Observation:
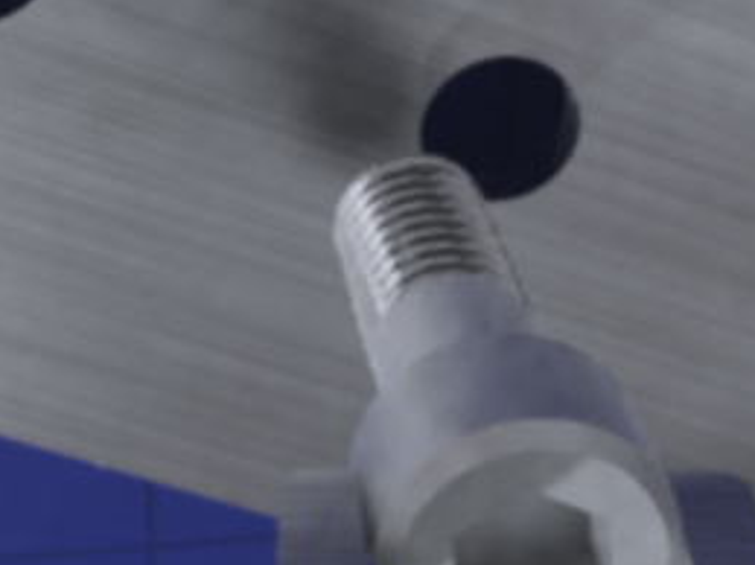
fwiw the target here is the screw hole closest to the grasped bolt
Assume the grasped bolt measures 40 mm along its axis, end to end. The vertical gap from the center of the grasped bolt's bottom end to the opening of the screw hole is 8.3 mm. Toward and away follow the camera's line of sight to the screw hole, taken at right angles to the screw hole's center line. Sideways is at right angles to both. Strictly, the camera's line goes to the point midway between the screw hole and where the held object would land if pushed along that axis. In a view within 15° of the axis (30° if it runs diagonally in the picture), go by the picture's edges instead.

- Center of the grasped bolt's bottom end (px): (409, 220)
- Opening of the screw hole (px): (500, 129)
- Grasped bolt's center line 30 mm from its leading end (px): (495, 460)
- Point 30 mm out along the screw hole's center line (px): (614, 347)
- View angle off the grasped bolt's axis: 31°
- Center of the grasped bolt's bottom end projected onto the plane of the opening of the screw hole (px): (387, 166)

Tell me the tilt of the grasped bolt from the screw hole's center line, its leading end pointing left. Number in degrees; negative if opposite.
-1

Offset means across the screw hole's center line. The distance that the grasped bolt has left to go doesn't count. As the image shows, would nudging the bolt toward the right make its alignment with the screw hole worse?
No

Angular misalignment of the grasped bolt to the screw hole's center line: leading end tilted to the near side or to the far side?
Far side

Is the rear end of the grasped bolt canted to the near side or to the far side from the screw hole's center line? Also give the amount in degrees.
Near side, 2°
